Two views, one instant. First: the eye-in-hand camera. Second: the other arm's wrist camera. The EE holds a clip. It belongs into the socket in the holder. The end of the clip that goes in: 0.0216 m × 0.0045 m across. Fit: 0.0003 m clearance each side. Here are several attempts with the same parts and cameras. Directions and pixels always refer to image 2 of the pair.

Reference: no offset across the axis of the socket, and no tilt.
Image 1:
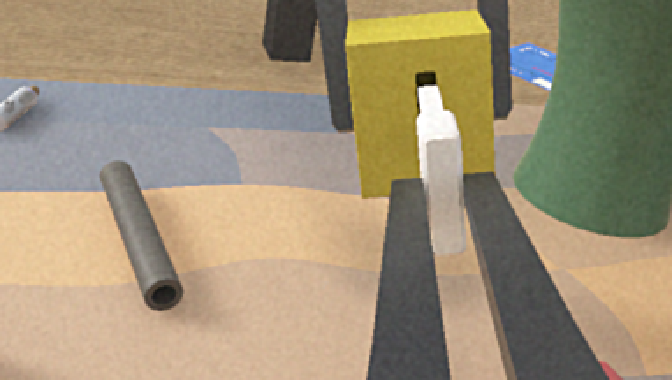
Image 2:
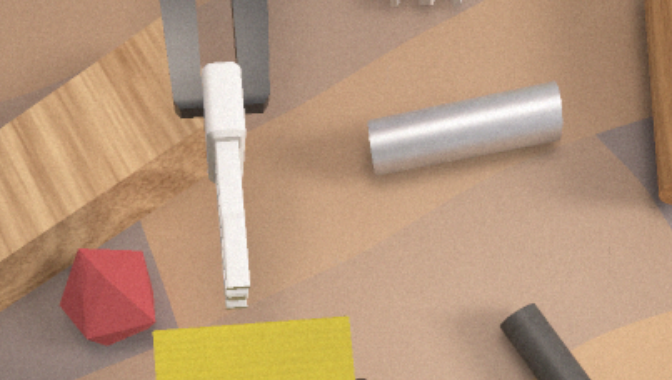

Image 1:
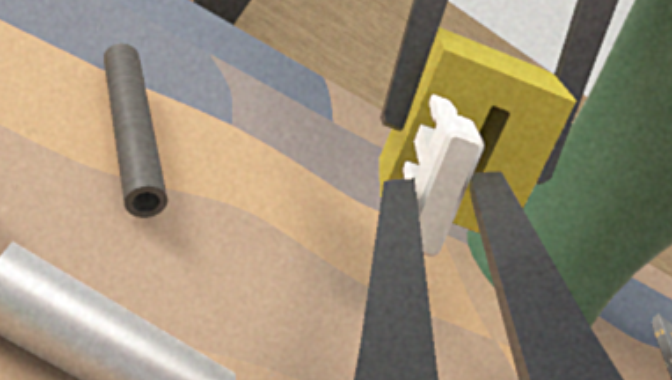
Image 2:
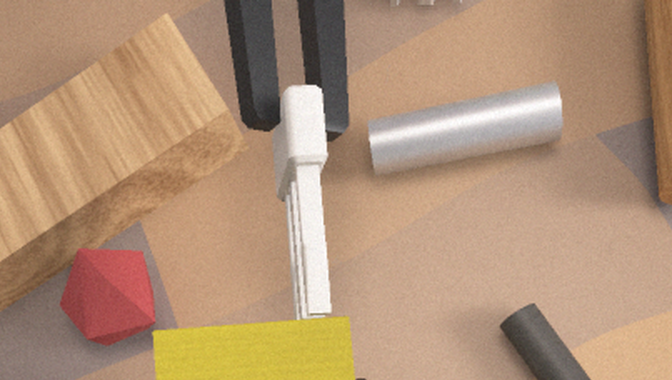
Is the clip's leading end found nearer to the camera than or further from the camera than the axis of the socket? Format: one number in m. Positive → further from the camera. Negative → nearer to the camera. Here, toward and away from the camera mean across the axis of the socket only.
+0.002
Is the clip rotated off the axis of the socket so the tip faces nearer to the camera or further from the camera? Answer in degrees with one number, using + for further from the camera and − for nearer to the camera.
+2
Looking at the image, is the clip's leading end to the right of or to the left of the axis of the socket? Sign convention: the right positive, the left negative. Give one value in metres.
+0.015
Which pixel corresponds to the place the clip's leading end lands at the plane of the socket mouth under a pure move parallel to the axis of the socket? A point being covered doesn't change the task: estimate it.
(313, 338)

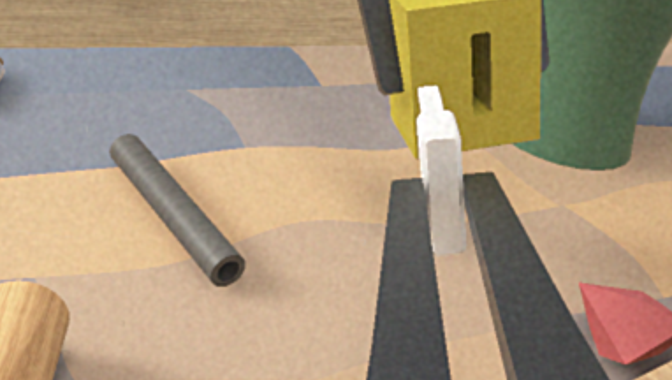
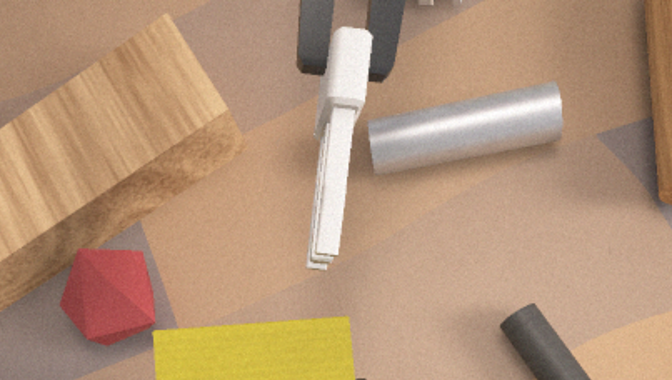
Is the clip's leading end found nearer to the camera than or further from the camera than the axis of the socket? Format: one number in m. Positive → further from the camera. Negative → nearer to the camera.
+0.006
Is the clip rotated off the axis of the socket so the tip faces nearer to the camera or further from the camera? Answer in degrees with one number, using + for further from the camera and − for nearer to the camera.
+5
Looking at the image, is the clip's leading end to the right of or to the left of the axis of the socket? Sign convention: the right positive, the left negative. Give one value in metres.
+0.018
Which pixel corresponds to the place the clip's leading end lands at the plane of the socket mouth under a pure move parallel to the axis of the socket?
(327, 340)

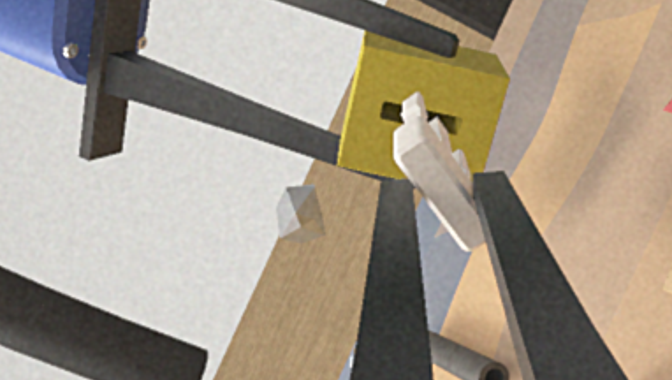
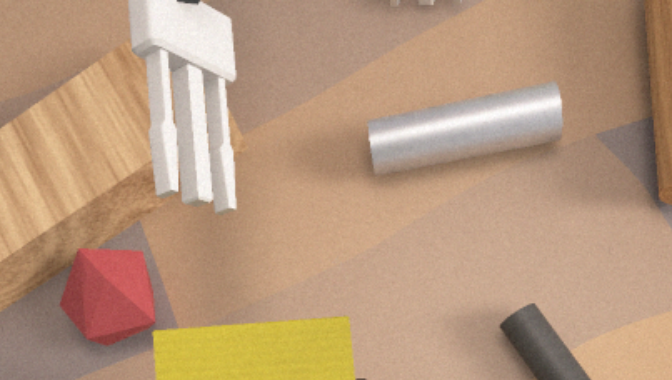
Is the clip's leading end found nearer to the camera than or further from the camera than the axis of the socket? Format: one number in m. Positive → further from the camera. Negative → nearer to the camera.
0.000
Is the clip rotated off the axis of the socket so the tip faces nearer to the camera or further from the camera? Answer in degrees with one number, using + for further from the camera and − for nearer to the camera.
0
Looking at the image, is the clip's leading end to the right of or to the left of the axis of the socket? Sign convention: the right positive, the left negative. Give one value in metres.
-0.006
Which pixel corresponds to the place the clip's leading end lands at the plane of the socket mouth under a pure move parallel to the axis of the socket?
(208, 345)

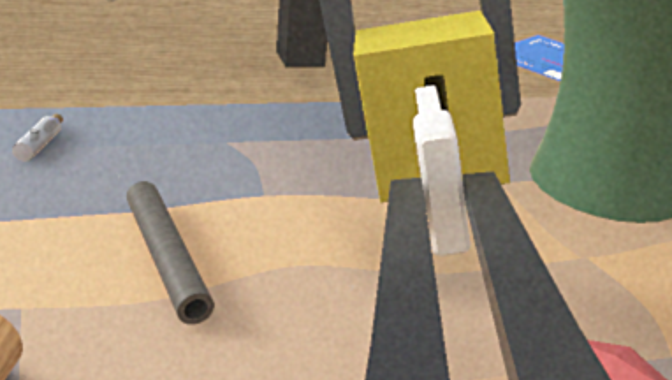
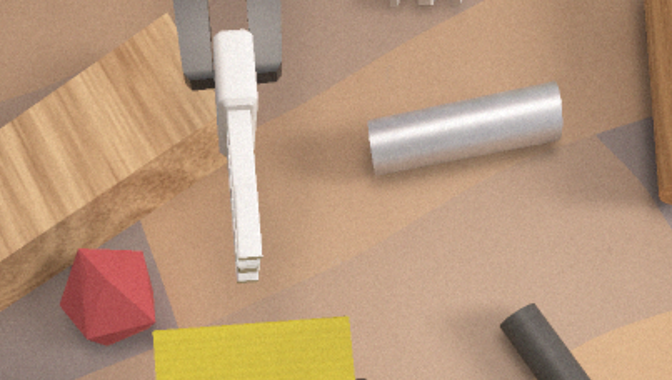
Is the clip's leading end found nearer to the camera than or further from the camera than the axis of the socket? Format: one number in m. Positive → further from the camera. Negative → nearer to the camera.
-0.002
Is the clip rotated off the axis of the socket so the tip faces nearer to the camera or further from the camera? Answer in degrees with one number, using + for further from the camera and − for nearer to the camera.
0
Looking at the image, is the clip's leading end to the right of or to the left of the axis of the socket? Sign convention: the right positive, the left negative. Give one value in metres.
+0.003
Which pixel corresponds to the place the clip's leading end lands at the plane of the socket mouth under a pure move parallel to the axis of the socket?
(254, 339)
